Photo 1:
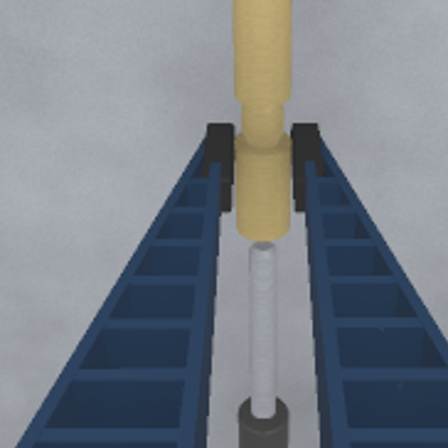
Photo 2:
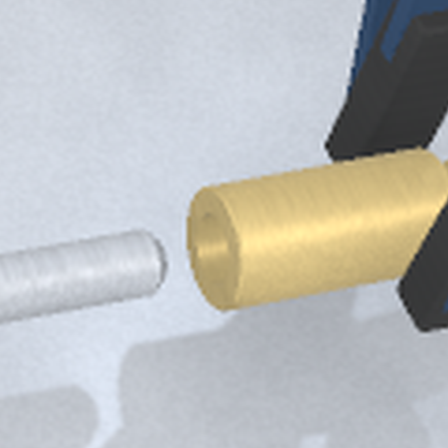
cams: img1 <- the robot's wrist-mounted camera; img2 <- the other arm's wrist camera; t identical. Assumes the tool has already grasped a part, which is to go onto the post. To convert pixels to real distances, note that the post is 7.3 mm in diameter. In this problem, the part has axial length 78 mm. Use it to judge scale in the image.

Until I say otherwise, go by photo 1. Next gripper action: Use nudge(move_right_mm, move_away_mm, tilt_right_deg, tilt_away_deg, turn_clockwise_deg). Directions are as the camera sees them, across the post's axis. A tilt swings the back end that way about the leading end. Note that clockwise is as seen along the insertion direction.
nudge(0.0, 0.1, 0, 0, 0)
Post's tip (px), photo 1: (263, 245)
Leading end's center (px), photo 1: (263, 226)
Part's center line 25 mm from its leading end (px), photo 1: (262, 140)
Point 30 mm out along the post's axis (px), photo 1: (262, 144)
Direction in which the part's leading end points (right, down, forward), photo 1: [0.01, 0.88, 0.47]
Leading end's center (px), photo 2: (212, 249)
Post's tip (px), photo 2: (158, 260)
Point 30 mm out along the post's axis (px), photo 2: (414, 213)
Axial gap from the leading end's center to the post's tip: 6.2 mm
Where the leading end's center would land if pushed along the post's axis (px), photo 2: (158, 259)
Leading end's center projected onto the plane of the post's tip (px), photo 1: (263, 245)
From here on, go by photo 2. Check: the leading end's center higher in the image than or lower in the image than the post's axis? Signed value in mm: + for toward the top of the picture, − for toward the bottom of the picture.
+0.1
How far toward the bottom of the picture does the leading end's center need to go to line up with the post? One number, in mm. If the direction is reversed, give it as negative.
+0.1
